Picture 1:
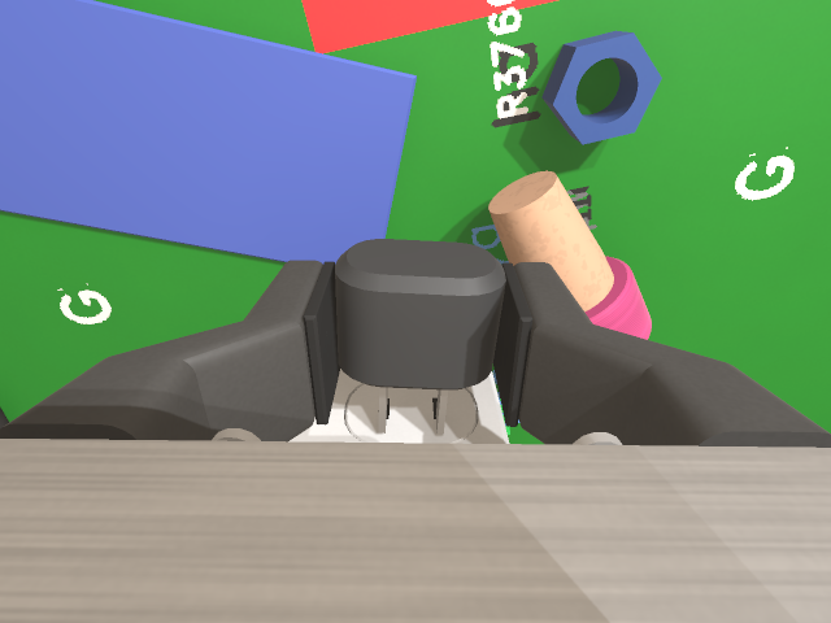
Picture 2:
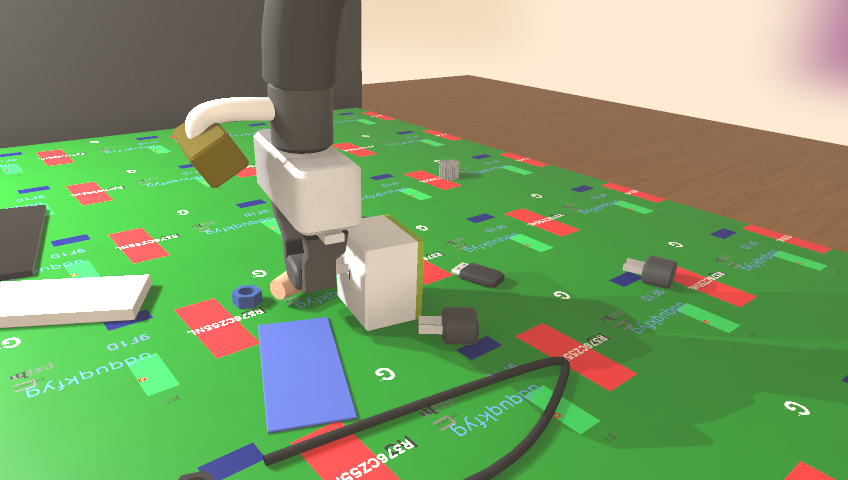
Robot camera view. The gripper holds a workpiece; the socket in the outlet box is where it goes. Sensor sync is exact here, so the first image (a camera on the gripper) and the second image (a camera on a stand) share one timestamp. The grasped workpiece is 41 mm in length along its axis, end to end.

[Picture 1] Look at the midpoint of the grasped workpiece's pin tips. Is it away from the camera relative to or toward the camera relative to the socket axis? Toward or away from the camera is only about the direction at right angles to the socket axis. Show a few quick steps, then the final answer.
Picture 1: leading end at (411,425), socket at (411,408)
Picture 2: leading end at (345,264), socket at (346,271)
Let g be the gap along the axis, d the offset away from picture 1's camera, and s the offset to the right in picture 1
s ≈ 0.0 mm
In picture 1 it looks -3.7 mm out along the axis: 0.75 g + 0.67 d = -3.7
In picture 2 it looks -5.4 mm across the axis (down is positive): 0.88 d - 0.48 s = -5.4
Solving: g = 0.5 mm, d = -6.1 mm
So: Toward
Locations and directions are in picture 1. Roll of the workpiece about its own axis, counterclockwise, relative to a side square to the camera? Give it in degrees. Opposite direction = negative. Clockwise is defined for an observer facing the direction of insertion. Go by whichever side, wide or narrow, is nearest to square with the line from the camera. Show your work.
Across its leading end, its midline runs from (379,424) to (442,426)
Square to the camera, that would run from (379,423) to (442,427)
So it's rolled about 2° counterclockwise
So: 2
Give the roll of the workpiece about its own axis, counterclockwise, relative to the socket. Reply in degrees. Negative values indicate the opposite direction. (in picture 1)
-2
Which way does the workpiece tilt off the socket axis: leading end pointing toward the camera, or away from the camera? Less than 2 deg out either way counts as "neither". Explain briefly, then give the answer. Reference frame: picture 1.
Leading end at (411,425)
30 mm back along its center line: (418,310)
If it were straight, that would be at (411,310)
The difference has a component of 0.1 px toward the camera
At about 2.65 px/mm, that's 0.1 / 2.65 = 0.0 mm
Its back end leans asin(0.0 / 30) = 0° that way
So: neither
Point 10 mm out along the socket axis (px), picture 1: (411,374)
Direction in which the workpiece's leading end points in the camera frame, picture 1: [-0.05, 0.86, 0.51]
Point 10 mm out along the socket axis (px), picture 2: (333,273)
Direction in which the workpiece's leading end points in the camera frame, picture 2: [0.90, -0.15, 0.41]
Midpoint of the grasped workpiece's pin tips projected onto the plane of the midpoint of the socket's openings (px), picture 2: (346,263)
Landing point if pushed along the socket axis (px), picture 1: (411,426)
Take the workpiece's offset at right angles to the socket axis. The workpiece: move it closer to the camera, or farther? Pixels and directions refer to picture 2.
Farther
